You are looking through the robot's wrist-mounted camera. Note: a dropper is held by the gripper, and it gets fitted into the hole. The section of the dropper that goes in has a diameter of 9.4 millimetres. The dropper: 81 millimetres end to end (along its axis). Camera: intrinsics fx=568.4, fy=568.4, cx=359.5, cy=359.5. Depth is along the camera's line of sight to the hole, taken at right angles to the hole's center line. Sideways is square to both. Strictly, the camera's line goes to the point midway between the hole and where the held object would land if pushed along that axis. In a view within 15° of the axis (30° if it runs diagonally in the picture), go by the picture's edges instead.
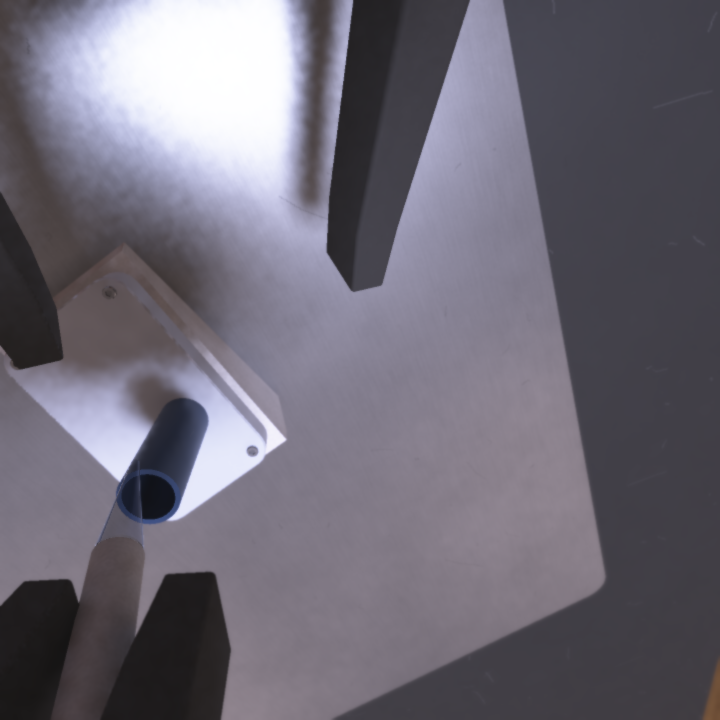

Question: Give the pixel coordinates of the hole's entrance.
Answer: (148, 497)
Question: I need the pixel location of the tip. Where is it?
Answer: (135, 462)
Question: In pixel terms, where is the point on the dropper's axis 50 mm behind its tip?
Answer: (104, 629)
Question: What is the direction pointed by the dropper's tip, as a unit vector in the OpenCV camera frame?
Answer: [-0.24, -0.41, 0.88]
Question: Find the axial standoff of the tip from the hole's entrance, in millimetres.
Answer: 2.8 mm
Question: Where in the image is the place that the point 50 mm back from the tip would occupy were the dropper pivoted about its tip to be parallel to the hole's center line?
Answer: (52, 609)
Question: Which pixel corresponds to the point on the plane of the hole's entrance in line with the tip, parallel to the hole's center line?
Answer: (138, 457)
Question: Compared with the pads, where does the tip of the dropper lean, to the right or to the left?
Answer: left
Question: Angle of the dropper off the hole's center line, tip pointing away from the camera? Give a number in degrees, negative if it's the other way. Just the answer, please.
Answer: -1
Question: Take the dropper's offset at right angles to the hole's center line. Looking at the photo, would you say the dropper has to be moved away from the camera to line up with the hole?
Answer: Yes
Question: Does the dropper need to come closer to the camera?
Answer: No.
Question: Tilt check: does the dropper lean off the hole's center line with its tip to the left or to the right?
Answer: left
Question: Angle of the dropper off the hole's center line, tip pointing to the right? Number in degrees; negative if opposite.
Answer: -10
